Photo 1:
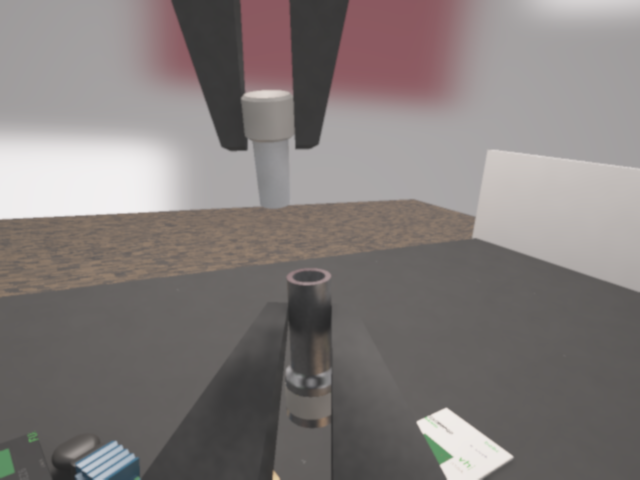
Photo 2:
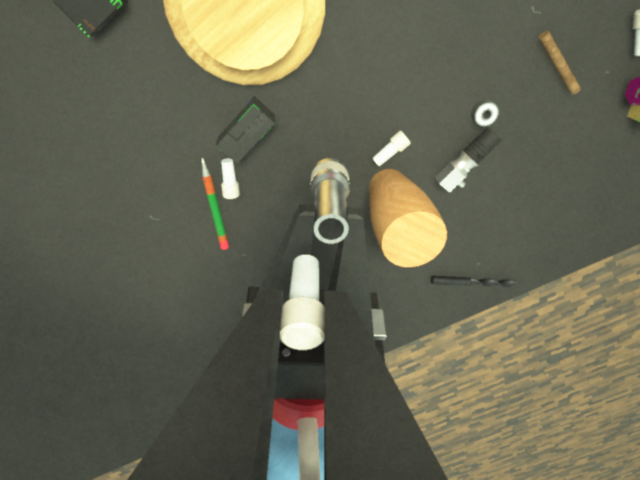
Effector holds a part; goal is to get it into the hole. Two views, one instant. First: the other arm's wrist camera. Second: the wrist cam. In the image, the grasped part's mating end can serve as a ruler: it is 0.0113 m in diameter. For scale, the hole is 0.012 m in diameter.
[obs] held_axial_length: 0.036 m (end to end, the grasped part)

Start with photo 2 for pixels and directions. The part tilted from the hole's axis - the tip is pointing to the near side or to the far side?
Near side
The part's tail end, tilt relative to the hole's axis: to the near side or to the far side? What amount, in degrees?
10° to the far side
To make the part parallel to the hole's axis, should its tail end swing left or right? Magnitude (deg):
0°
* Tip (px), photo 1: (275, 202)
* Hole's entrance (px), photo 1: (308, 276)
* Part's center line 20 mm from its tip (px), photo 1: (270, 144)
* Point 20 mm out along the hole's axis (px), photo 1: (307, 222)
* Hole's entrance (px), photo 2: (331, 229)
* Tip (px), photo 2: (306, 263)
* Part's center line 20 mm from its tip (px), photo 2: (303, 302)
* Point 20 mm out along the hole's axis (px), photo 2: (331, 254)
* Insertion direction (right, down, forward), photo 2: [0.00, -0.55, 0.83]
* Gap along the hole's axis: 27.3 mm
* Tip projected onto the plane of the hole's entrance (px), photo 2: (308, 227)
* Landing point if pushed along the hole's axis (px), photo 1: (279, 277)
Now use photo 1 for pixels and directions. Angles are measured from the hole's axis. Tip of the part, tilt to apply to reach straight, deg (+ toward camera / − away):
10°
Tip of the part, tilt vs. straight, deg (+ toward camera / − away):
-10°
